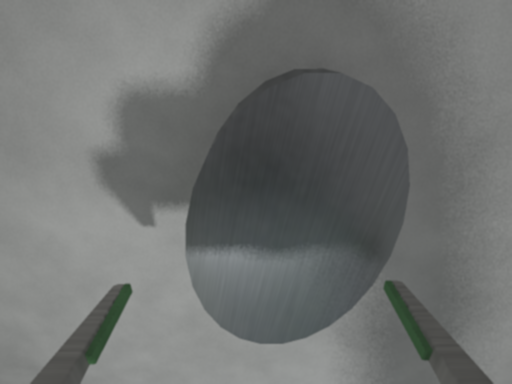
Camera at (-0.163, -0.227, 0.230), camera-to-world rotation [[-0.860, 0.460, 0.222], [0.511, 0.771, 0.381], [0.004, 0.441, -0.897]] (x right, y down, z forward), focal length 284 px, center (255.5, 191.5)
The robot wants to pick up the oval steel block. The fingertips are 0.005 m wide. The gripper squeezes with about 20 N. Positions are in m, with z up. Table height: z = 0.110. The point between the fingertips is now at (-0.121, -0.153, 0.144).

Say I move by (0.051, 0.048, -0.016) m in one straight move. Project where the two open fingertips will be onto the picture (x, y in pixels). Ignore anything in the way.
(130, 355) and (312, 353)

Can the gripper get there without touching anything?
Yes

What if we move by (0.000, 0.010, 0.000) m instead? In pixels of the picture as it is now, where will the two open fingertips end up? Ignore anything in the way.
(148, 302) and (392, 299)

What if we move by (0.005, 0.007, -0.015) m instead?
(146, 278) and (365, 275)
